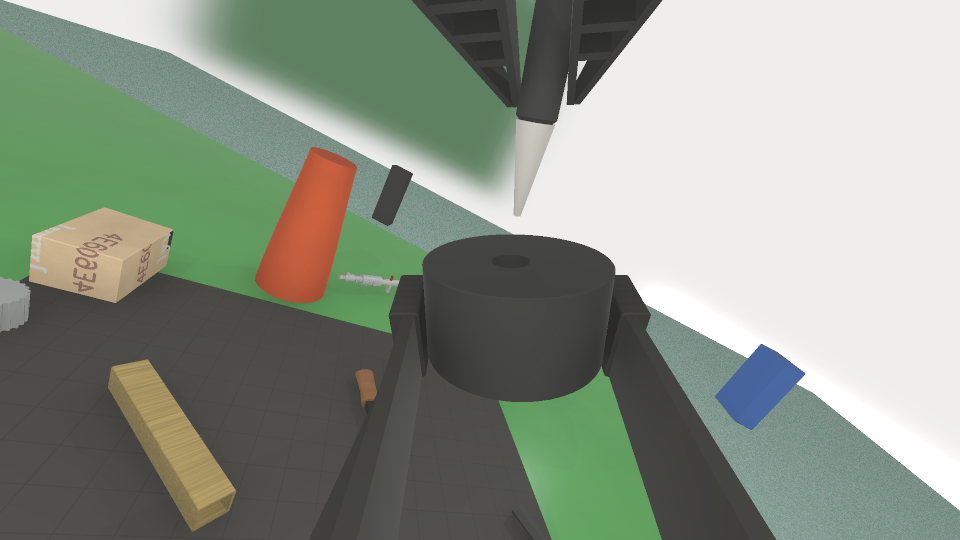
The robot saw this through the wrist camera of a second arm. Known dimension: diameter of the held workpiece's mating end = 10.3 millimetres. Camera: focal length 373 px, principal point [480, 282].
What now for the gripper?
Tilt the held workpiece's rear end 9° left and 4° farther from the camera, pivoting on its tip. Move the held workpiece 1.3 mm left and 5.7 mm closer to the camera. Then slide it straight in.
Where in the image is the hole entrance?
[511, 261]
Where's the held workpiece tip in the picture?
[517, 215]
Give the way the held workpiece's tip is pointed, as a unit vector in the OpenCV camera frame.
[-0.15, 0.88, 0.45]
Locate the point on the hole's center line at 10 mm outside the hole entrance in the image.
[512, 227]
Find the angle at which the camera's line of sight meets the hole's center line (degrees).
71
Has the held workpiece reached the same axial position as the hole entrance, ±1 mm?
no
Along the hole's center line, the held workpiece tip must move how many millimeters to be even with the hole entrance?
12.0 mm
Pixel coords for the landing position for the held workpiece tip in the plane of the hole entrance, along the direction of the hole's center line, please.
[515, 254]
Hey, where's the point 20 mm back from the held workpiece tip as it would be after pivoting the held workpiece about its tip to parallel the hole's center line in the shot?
[519, 141]
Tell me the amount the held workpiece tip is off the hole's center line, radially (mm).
5.8
